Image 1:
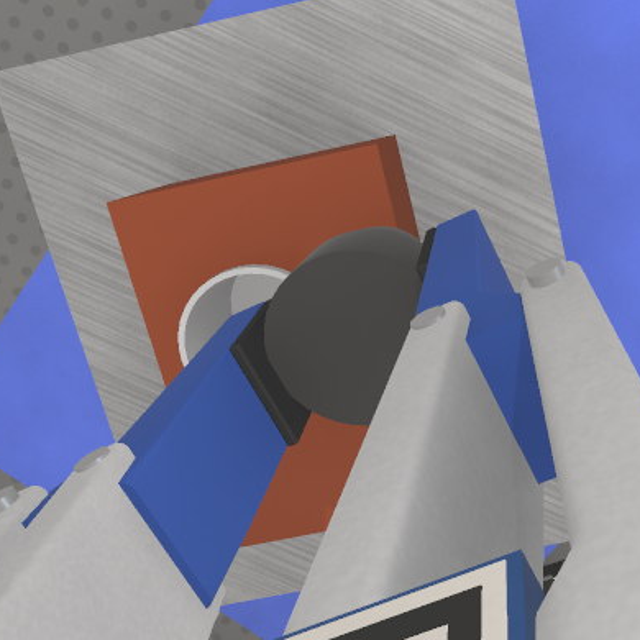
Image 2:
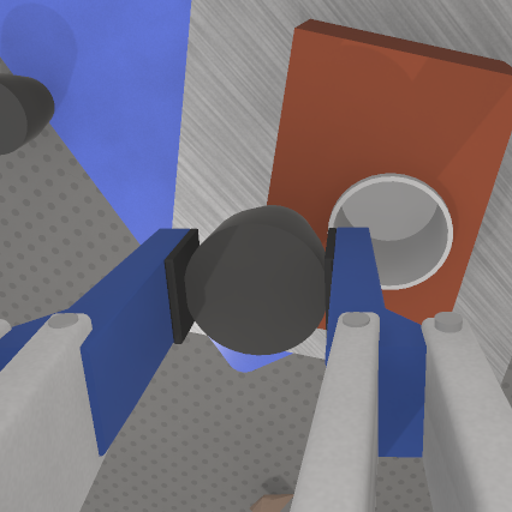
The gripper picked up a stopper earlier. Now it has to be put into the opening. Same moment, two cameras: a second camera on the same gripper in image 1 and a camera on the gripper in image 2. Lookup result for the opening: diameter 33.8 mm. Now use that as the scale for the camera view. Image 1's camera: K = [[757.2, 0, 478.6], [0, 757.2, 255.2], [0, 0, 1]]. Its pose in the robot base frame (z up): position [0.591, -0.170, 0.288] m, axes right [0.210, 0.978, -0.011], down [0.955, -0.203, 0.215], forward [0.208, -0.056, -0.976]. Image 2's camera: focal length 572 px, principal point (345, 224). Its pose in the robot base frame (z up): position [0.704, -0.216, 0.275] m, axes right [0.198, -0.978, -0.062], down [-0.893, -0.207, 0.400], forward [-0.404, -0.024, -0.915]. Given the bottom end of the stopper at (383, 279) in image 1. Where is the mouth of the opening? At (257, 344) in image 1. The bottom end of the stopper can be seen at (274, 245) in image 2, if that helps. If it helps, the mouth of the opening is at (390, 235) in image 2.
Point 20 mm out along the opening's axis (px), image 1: (228, 377)
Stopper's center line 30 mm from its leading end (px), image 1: (361, 336)
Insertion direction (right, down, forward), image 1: [0.01, -0.22, 0.98]
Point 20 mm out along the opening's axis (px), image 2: (390, 267)
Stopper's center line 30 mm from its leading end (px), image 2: (257, 288)
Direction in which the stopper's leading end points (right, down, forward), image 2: [0.02, -0.31, 0.95]
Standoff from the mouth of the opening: 3 mm
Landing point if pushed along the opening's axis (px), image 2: (275, 241)
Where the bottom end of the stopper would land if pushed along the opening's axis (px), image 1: (385, 276)

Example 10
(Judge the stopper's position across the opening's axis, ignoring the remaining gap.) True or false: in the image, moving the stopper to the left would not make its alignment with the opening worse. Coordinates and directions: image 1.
True

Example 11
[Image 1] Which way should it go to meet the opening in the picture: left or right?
Left

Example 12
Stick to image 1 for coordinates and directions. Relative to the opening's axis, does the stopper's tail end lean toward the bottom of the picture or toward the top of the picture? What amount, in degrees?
Down, 5.9°

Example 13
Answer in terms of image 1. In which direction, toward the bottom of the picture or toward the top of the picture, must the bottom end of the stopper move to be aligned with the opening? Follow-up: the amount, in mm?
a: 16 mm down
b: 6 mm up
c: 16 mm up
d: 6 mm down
a

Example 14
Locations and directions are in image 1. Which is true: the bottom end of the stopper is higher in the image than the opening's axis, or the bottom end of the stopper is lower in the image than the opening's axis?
Higher
